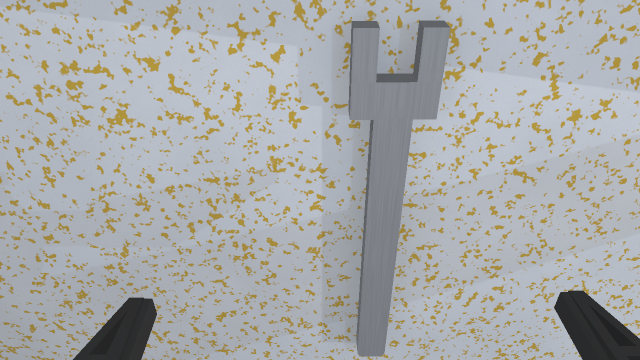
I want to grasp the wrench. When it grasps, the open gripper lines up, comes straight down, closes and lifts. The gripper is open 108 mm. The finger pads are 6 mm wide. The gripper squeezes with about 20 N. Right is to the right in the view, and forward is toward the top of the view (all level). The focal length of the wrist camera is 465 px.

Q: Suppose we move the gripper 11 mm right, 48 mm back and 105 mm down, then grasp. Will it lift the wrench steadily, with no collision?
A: Yes.

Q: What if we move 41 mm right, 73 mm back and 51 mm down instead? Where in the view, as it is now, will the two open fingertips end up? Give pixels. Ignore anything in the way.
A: (311, 325) and (552, 321)

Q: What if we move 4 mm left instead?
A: (139, 305) and (540, 299)

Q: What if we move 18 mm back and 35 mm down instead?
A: (193, 262) and (499, 258)

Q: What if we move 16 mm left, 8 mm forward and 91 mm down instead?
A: (174, 124) and (431, 121)

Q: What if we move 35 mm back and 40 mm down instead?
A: (202, 285) and (485, 280)

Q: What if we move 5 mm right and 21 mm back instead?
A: (185, 354) and (551, 348)
